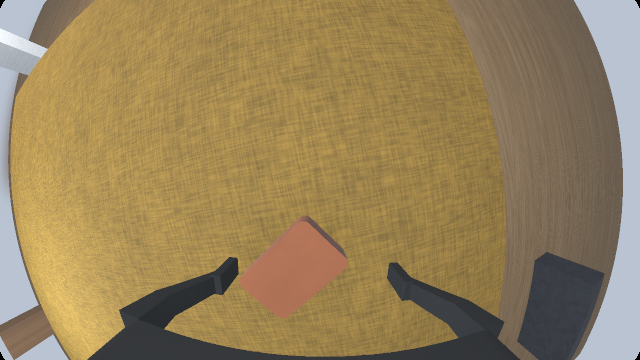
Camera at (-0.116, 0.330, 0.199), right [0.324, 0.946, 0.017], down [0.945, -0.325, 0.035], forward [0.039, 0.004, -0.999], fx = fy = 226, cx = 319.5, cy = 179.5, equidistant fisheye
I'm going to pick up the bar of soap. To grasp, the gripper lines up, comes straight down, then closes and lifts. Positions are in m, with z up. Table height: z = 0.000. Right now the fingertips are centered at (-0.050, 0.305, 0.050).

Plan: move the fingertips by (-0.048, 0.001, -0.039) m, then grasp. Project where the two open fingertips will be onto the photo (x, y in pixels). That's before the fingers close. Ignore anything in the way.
(233, 198) and (360, 203)

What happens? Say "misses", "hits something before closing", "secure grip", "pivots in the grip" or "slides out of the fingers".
misses

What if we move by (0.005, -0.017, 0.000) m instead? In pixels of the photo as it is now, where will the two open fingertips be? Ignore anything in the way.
(222, 276) and (367, 285)

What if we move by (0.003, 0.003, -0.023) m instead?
(251, 258) and (384, 261)
